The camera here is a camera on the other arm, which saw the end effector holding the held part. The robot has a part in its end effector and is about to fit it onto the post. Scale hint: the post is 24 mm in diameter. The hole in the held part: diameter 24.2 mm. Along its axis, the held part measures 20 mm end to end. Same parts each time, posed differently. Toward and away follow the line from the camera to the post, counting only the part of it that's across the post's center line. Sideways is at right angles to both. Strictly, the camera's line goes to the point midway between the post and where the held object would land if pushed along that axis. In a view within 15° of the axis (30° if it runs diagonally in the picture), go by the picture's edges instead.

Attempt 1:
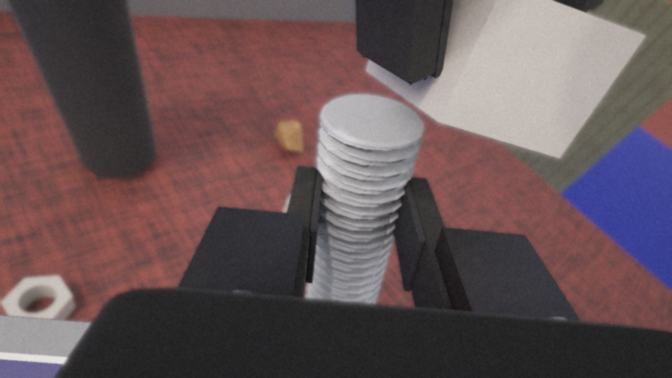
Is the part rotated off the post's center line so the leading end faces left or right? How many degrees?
9° left
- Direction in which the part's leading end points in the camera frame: [-0.29, 0.80, 0.52]

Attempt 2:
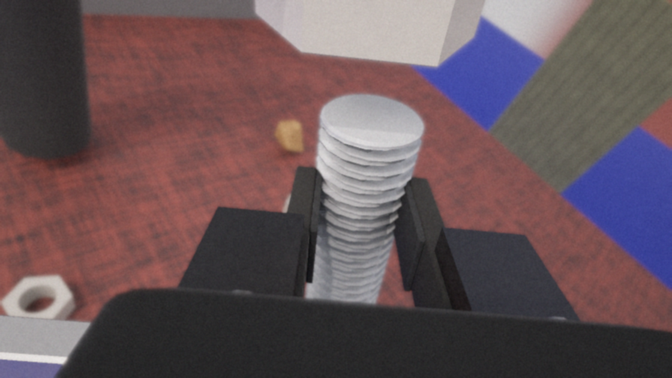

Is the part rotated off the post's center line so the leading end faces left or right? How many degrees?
0°
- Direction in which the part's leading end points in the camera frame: [-0.09, 0.77, 0.64]

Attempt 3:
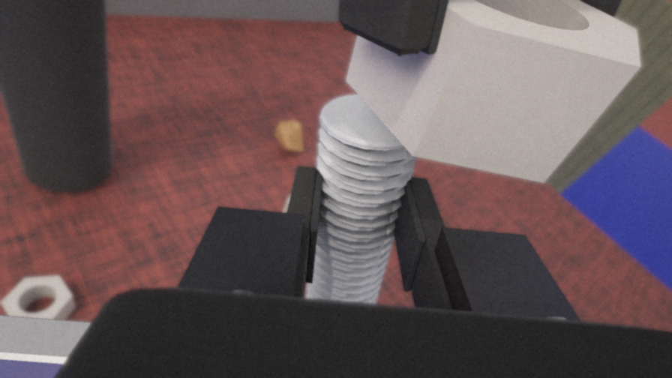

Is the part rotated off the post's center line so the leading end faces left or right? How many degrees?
8° left
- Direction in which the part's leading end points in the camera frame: [-0.21, 0.69, 0.69]

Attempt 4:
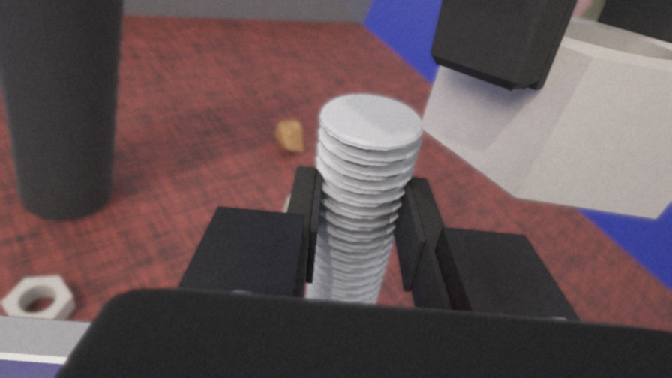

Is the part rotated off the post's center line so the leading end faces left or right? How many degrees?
2° left
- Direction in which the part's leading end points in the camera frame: [-0.16, 0.80, 0.58]

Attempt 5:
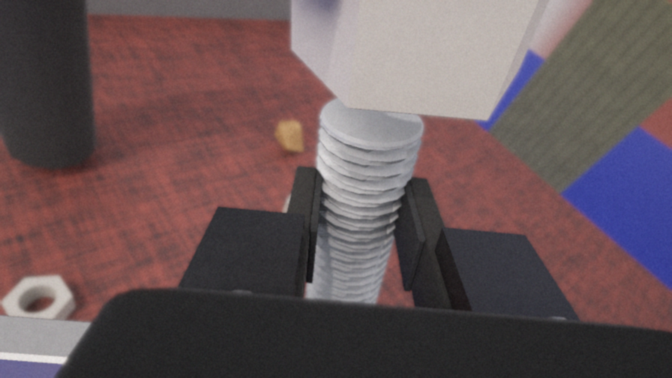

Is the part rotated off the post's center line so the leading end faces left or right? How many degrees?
0°
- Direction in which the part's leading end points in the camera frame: [-0.08, 0.71, 0.70]

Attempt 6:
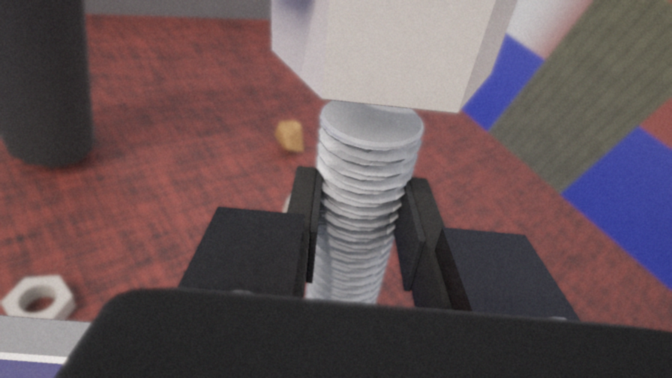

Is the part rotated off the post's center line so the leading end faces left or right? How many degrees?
0°
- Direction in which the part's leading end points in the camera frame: [-0.10, 0.76, 0.64]

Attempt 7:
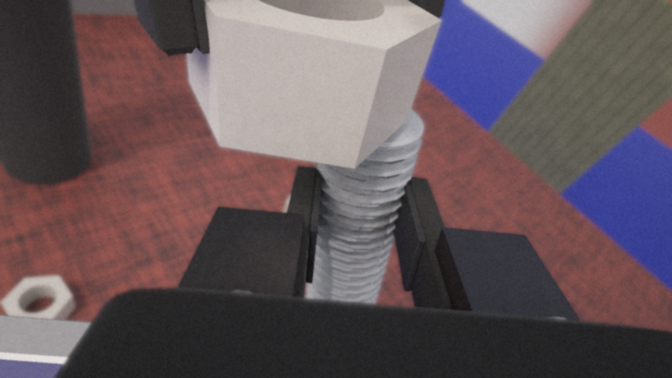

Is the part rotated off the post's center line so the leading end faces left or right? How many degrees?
5° left
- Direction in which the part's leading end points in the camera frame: [-0.18, 0.73, 0.66]

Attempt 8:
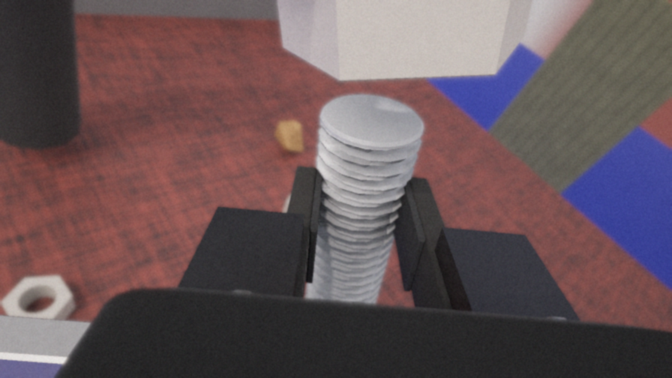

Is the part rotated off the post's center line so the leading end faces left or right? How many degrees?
9° right
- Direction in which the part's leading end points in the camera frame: [0.05, 0.80, 0.59]
